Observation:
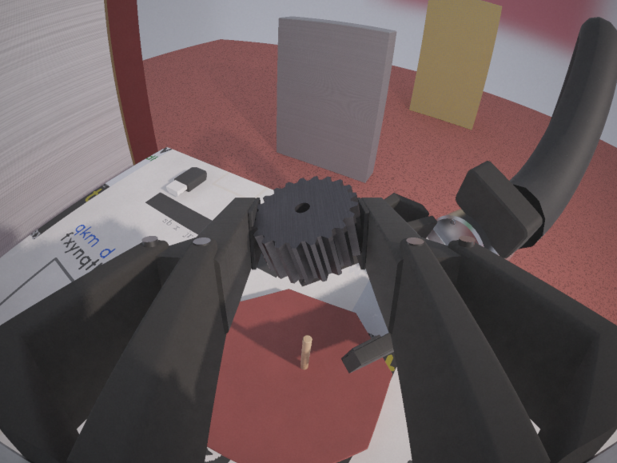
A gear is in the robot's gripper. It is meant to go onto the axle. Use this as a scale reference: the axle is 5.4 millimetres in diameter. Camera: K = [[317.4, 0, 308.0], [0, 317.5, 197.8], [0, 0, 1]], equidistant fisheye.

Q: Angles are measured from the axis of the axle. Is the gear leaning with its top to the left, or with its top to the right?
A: Top to the left

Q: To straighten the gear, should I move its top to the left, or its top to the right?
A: Top to the right

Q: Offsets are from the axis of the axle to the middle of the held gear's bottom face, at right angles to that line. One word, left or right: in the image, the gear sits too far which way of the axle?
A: left
